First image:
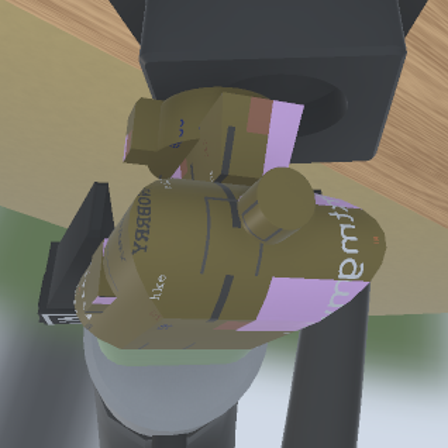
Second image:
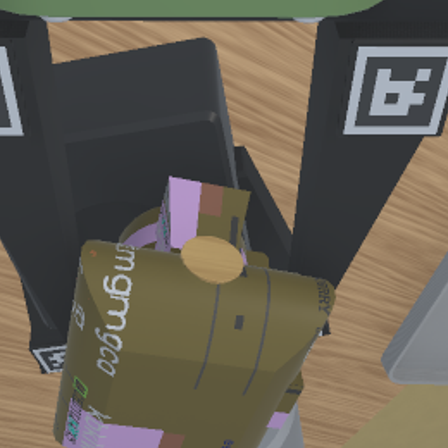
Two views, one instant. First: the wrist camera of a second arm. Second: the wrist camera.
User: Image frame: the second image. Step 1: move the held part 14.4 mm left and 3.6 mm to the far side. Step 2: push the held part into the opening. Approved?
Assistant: No. Twist the held part 24° counterclockwise, as seen from its tail end. Then make that move, and push it straight in.
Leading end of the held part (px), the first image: (218, 117)
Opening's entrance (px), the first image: (279, 109)
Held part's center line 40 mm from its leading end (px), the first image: (215, 292)
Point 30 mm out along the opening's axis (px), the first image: (282, 232)
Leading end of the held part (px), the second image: (181, 251)
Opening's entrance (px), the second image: (123, 254)
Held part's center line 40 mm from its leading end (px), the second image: (179, 381)
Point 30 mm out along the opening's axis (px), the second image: (116, 348)
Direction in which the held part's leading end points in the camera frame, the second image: [-0.02, -0.74, 0.68]
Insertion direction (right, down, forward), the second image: [-0.04, -0.74, 0.67]
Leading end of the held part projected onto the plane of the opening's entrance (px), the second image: (181, 246)
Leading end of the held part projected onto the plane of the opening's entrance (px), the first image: (218, 111)
